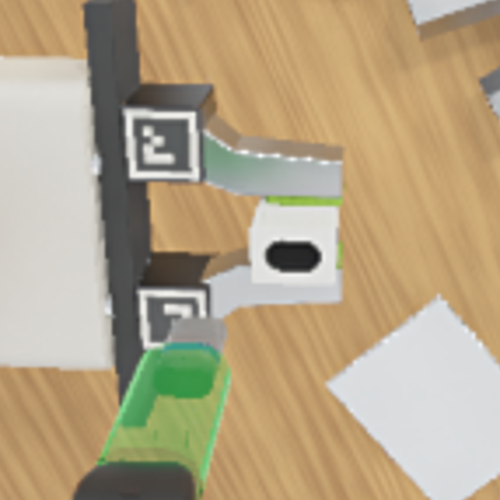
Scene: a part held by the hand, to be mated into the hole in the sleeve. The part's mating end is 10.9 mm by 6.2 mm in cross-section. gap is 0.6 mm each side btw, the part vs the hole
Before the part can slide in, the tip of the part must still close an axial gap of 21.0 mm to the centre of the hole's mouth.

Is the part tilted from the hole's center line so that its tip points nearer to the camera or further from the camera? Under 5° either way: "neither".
neither

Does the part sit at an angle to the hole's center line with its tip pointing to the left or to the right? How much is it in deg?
0°

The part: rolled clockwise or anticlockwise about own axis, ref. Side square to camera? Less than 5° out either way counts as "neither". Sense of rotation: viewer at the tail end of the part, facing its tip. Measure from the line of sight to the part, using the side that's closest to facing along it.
anticlockwise

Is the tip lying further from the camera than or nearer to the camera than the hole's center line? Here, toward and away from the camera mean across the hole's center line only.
further
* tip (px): (200, 329)
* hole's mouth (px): (292, 256)
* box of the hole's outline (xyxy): [264, 240, 321, 272]
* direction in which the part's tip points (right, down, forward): [0.02, -0.39, 0.92]
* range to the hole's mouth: 21.0 cm
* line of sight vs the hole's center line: 25°
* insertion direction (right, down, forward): [0.02, -0.39, 0.92]
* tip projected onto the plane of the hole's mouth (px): (216, 282)
